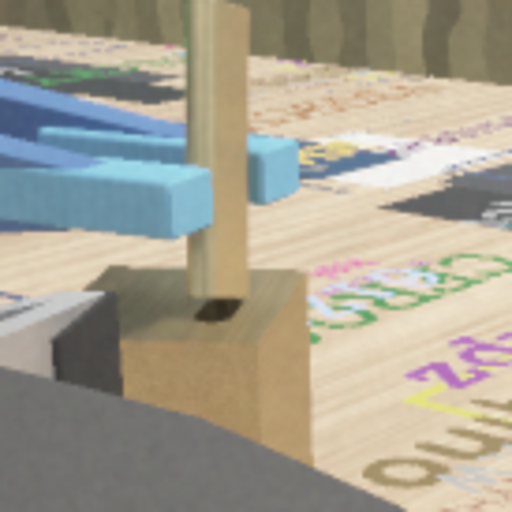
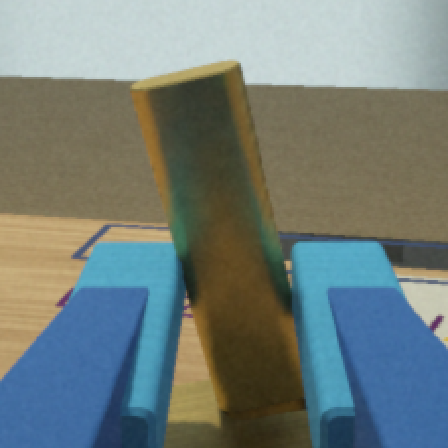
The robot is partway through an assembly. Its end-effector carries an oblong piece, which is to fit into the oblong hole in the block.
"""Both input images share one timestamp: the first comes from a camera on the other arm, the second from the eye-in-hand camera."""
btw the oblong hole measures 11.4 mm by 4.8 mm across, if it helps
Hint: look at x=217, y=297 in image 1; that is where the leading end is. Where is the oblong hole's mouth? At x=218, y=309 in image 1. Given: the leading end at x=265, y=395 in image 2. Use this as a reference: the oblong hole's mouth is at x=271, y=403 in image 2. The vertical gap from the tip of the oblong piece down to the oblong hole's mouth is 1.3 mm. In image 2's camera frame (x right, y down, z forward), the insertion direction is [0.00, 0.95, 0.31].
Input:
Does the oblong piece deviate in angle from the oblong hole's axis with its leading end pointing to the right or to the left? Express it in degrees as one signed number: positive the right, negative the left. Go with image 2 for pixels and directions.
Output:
12.4
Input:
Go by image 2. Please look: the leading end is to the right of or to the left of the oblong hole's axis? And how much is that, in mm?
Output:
Left, 1 mm
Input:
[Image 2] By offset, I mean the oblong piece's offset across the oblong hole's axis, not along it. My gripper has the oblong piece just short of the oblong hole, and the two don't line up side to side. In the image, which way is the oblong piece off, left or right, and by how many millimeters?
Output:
Left, 1 mm
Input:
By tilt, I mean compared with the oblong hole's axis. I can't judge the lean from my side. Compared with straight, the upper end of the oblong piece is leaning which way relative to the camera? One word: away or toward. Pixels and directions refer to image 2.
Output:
toward
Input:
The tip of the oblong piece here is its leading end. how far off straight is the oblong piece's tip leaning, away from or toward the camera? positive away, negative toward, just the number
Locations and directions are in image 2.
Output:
+6.0°
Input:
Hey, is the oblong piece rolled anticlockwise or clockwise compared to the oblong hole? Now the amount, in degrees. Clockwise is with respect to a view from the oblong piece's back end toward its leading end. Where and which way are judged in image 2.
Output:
Clockwise, 19.9 degrees
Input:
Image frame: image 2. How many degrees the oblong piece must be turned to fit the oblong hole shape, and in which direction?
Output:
19.9° counterclockwise
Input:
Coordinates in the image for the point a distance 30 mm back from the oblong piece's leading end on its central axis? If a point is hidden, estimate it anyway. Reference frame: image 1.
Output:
x=217, y=59
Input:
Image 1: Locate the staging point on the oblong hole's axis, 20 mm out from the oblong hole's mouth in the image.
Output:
x=211, y=153
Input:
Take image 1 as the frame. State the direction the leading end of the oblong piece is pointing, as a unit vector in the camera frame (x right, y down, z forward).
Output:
[-0.01, 1.00, 0.05]
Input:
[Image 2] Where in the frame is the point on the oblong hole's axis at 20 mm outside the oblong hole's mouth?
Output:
x=274, y=233
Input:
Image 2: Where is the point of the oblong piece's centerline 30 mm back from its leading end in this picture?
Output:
x=201, y=142
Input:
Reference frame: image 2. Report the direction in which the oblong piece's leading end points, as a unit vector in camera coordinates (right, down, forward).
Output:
[0.22, 0.89, 0.39]
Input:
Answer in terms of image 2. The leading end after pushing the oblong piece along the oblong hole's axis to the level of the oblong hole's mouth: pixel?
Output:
x=265, y=406
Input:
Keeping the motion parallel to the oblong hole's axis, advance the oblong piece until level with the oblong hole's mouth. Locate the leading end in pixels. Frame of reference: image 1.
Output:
x=218, y=307
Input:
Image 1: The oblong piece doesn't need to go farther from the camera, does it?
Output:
No, it doesn't.
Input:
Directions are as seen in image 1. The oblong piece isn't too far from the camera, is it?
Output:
Yes, it is.
